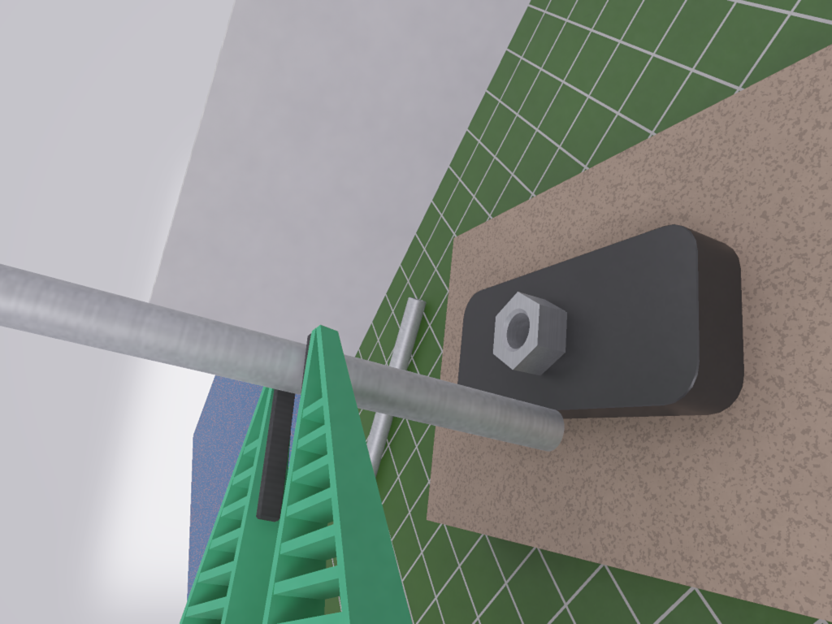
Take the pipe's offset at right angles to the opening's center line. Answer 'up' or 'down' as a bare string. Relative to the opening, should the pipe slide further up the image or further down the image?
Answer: up
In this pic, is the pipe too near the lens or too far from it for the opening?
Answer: Too near
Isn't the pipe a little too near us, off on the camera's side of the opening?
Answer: Yes
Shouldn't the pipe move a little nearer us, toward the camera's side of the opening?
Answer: No
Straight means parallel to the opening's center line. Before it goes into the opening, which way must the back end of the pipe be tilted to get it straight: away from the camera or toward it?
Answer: The back end must be tilted 4° toward the camera.
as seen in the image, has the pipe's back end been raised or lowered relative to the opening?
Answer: it's been raised.
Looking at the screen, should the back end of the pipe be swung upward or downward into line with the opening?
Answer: downward
